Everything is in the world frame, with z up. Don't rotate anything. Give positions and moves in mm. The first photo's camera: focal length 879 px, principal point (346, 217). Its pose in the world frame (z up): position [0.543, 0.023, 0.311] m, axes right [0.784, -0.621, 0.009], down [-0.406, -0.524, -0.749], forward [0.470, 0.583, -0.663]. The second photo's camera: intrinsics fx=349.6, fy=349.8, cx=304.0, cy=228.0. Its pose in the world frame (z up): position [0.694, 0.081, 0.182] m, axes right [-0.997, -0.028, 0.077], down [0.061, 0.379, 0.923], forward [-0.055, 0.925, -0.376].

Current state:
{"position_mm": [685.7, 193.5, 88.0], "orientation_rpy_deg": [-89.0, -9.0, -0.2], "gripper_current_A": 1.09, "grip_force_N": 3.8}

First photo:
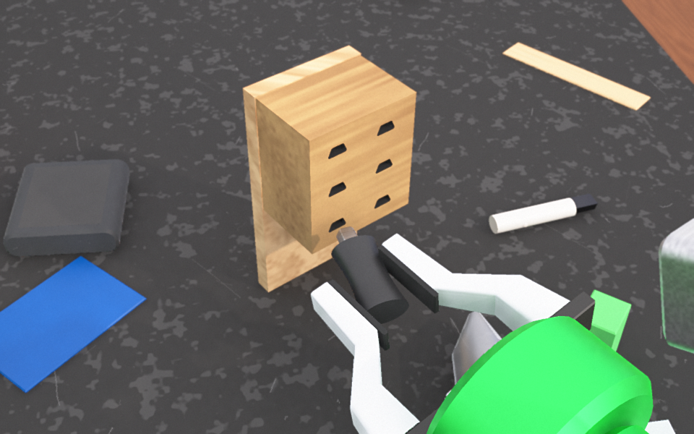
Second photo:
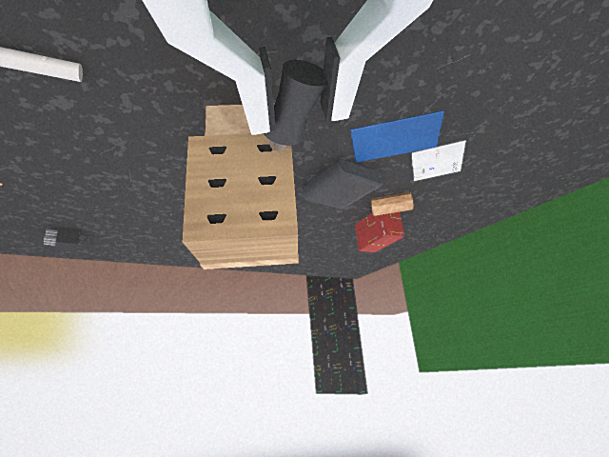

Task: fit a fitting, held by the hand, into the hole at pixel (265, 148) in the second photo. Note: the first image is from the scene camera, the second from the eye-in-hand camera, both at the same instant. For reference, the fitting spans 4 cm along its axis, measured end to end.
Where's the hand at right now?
[685.7, 193.5, 88.0]
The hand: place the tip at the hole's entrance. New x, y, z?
[691.4, 205.5, 79.2]
